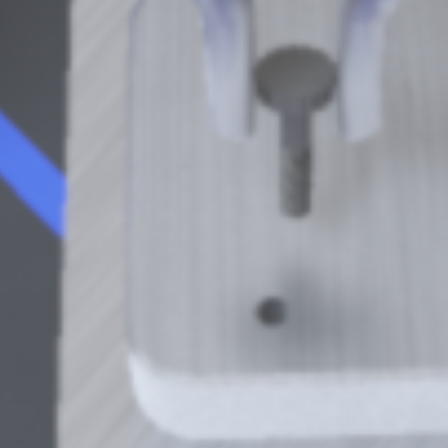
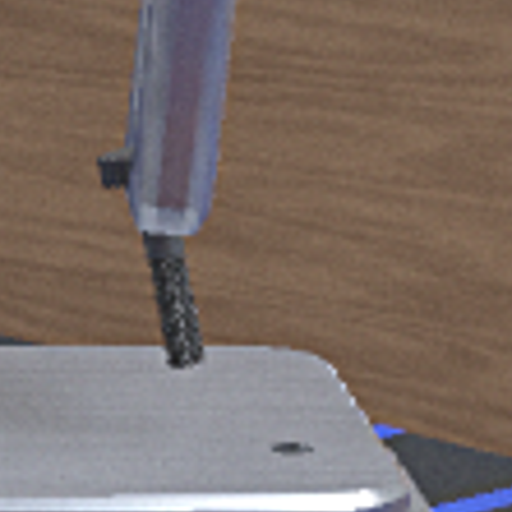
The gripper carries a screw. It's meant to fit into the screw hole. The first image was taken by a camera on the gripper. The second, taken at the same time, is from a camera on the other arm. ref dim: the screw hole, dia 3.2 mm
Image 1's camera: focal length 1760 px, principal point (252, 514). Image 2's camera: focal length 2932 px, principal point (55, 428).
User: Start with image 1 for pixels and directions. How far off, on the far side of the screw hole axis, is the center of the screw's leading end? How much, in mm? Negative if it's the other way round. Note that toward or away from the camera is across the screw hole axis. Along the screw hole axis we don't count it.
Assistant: 7.5
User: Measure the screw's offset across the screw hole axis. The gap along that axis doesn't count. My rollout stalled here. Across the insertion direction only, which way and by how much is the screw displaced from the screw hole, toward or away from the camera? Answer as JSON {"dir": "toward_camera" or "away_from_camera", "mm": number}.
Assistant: {"dir": "away_from_camera", "mm": 7.5}
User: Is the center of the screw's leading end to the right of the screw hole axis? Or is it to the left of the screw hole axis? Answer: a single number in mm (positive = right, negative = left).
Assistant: 2.6
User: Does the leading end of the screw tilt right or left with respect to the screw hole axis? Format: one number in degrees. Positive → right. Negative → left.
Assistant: -1
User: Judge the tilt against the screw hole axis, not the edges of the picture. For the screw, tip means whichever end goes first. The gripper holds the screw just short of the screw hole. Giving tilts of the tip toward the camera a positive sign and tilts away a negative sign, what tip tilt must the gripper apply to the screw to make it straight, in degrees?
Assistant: -12°
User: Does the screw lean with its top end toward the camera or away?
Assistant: away
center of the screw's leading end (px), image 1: (295, 209)
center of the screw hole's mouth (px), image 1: (272, 311)
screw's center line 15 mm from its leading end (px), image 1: (296, 81)
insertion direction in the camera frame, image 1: [0.04, 0.43, 0.90]
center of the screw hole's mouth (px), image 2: (291, 448)
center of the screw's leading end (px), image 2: (187, 363)
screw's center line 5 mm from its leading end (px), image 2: (174, 297)
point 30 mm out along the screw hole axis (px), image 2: (302, 37)
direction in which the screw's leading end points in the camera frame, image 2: [0.20, 0.96, 0.22]
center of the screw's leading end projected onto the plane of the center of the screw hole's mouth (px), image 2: (185, 440)
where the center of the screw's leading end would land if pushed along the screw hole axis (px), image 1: (296, 244)
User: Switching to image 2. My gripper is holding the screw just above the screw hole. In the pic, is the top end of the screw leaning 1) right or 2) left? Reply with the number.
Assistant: 2
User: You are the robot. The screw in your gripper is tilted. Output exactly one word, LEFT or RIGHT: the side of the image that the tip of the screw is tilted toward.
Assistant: RIGHT
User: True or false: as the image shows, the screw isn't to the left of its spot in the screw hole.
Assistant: False
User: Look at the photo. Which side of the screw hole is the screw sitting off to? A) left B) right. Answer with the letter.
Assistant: A
